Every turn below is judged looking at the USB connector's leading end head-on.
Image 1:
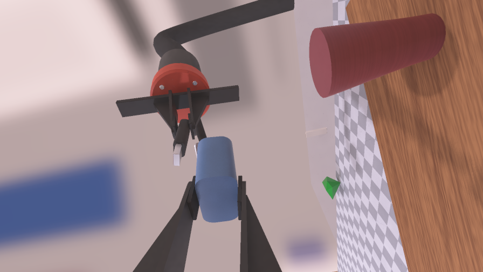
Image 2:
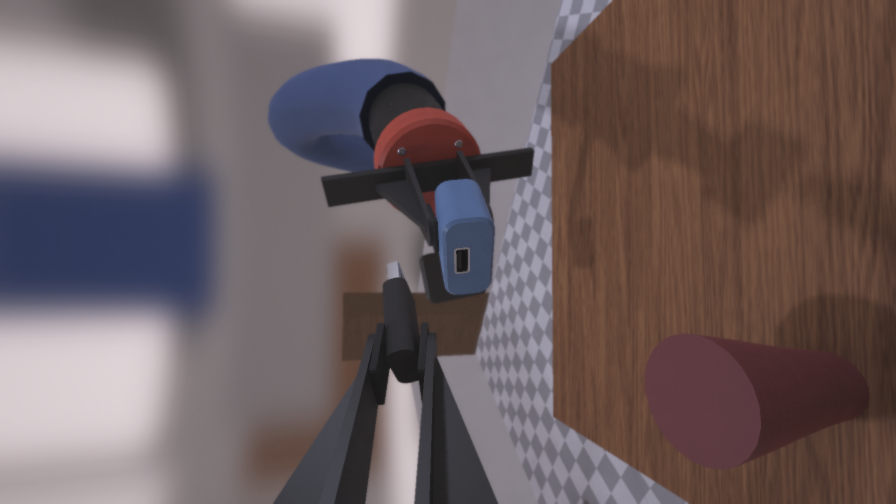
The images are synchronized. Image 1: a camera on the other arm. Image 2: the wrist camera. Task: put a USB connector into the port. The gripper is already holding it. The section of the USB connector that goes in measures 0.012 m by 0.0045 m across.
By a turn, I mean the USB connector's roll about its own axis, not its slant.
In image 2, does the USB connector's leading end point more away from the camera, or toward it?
Away
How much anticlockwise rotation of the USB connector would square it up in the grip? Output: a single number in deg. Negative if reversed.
12
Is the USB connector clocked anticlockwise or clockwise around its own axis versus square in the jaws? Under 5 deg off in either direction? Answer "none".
Clockwise
